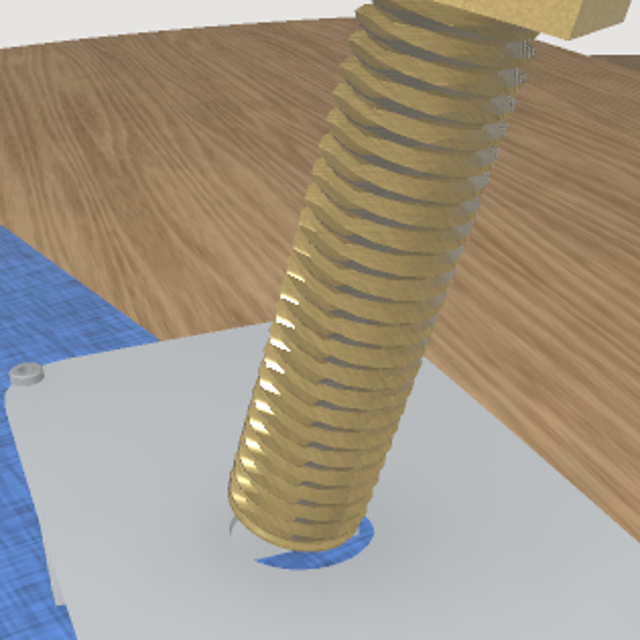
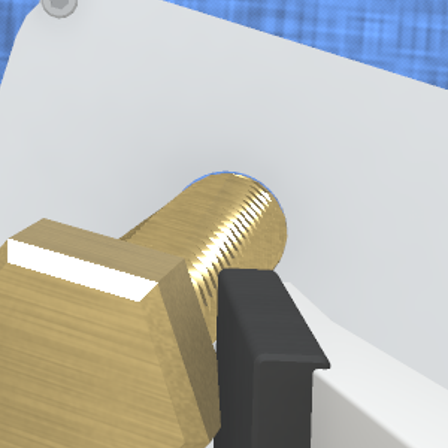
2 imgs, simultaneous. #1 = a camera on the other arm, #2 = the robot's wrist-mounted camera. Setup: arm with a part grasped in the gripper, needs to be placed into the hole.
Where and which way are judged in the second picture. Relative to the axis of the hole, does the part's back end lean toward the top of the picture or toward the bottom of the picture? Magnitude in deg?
5° down

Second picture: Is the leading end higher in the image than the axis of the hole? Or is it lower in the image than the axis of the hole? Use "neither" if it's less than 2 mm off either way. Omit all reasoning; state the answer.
neither

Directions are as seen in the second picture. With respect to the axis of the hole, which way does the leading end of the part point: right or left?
right

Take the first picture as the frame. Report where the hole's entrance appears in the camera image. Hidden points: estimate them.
x=302, y=526

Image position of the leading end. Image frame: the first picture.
x=293, y=504

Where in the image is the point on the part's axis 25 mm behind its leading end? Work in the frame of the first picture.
x=339, y=364

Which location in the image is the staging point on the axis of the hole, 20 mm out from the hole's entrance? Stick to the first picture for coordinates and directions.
x=298, y=402

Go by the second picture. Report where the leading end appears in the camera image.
x=231, y=227

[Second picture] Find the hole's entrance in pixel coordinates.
x=227, y=230

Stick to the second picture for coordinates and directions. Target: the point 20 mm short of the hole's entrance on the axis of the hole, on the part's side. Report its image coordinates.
x=236, y=246

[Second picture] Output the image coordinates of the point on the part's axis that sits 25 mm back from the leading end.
x=195, y=261

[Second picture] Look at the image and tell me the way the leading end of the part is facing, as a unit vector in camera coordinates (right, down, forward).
[0.38, -0.03, 0.93]

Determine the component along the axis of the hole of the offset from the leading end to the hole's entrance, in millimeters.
4

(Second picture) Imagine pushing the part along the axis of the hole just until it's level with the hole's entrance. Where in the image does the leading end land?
x=229, y=225

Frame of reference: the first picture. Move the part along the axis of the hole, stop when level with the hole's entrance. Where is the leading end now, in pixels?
x=294, y=527
